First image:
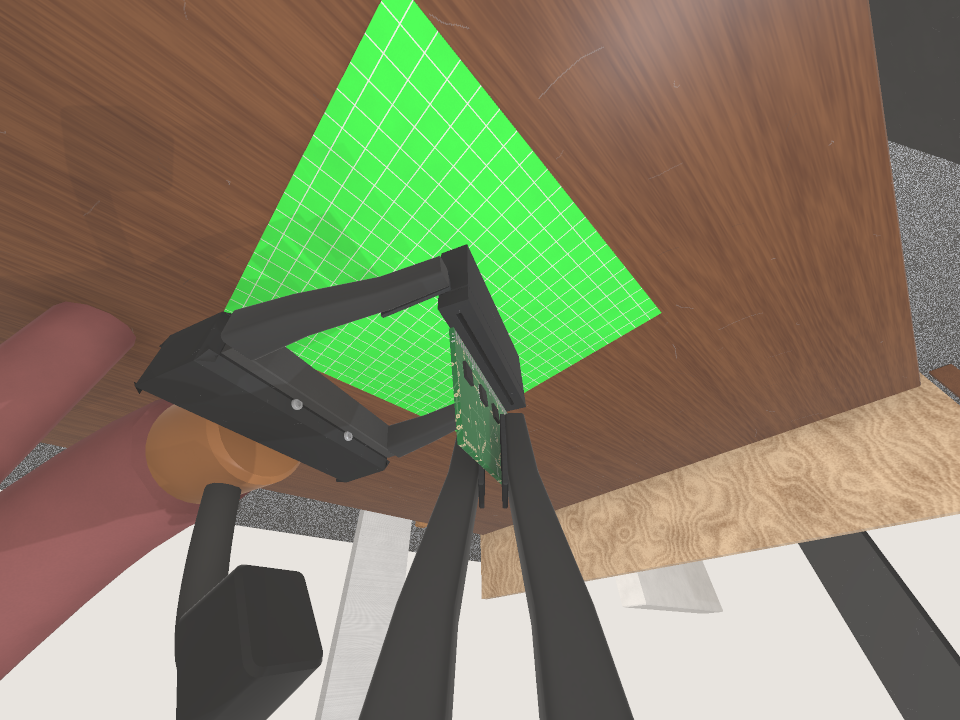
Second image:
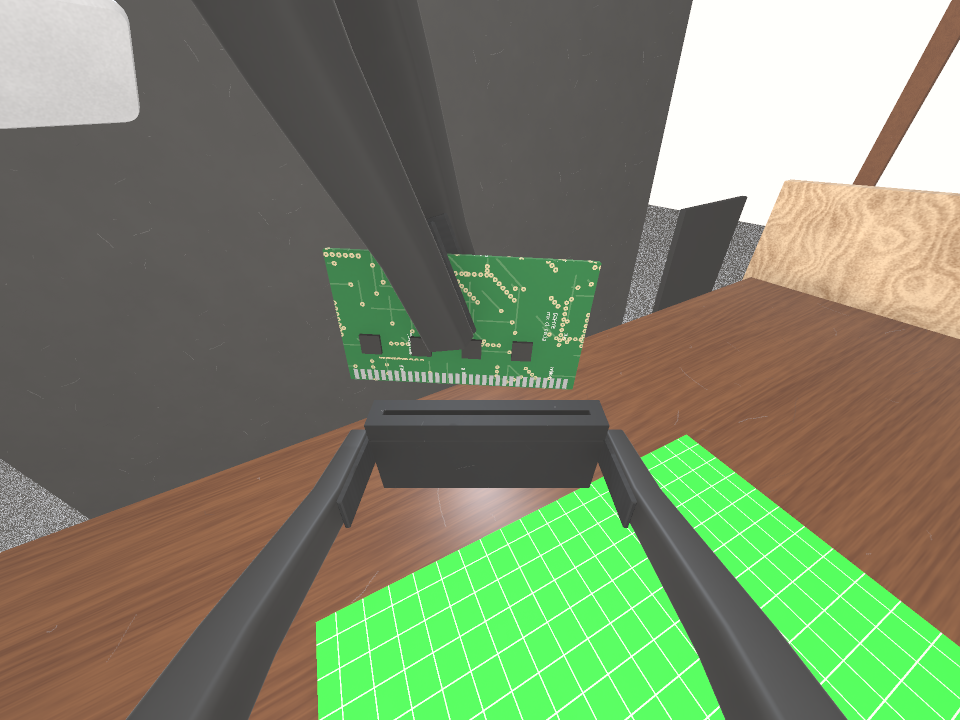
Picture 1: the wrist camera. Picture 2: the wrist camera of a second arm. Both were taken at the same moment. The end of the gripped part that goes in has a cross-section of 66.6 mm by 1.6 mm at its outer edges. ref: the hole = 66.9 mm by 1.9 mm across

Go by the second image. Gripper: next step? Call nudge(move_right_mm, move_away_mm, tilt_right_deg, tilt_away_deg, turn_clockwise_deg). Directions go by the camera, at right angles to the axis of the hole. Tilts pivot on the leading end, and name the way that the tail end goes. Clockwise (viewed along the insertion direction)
nudge(7.5, -0.4, -3, -4, -1)

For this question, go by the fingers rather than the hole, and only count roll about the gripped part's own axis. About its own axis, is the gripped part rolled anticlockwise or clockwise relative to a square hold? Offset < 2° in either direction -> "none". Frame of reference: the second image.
Anticlockwise
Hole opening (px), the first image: (490, 367)
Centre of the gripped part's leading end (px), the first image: (485, 381)
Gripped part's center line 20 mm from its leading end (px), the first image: (492, 429)
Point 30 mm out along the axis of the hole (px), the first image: (495, 431)
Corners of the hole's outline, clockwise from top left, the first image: (457, 316), (462, 314), (514, 403), (510, 404)
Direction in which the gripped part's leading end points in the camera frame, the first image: [-0.13, -0.78, 0.61]
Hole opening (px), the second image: (486, 412)
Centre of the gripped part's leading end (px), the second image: (462, 383)
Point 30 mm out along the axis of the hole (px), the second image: (486, 333)
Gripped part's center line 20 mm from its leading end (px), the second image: (462, 323)
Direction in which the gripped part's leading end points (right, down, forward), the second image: [-0.04, 0.84, 0.53]
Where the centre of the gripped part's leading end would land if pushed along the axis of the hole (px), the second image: (463, 412)
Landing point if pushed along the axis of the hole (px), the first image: (484, 357)
